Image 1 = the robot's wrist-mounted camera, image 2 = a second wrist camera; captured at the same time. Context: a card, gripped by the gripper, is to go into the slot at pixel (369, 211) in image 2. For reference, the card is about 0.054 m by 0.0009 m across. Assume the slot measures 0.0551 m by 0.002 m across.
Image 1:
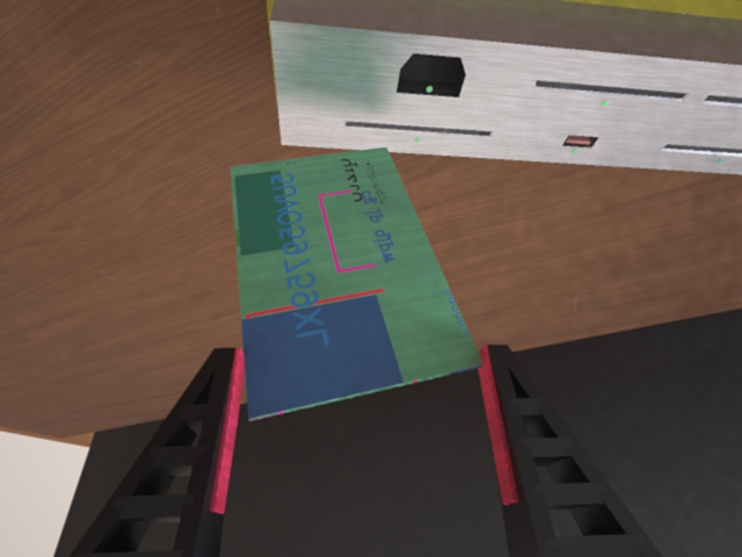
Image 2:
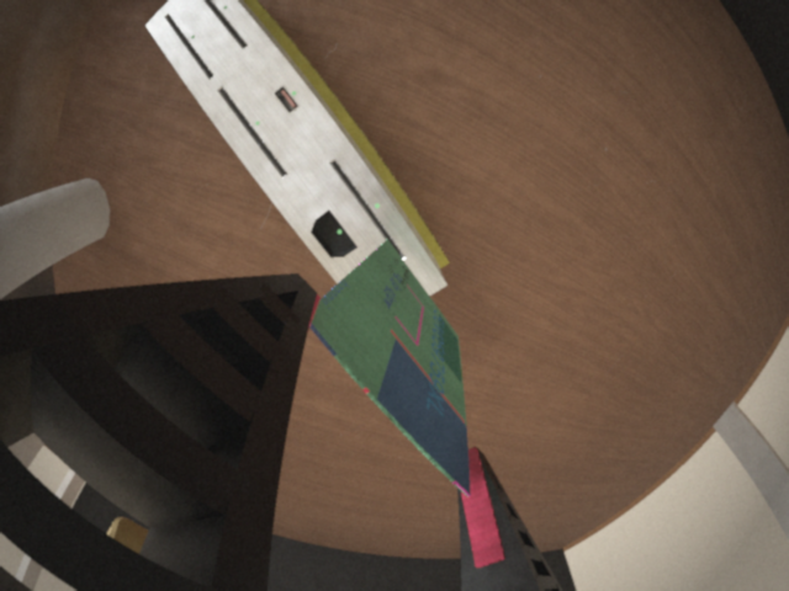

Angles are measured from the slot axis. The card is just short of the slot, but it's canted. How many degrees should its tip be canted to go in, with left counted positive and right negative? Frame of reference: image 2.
+9°
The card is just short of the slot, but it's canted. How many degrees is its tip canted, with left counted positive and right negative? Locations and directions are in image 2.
-9°
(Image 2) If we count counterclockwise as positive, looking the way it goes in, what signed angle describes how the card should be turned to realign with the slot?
-4°
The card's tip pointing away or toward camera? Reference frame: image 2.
away
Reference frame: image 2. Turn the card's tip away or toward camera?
toward
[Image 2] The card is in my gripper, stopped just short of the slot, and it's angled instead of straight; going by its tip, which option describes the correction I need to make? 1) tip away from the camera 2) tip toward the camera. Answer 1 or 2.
2
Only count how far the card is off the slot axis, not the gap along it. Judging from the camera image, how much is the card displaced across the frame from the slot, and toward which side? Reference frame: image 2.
19.7 mm toward the right
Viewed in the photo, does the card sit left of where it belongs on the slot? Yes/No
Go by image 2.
No
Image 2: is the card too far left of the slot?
no
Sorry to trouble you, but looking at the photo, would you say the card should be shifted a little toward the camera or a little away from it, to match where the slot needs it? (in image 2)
toward
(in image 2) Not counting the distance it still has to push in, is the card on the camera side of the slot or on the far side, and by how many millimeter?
On the far side, 34.1 mm.
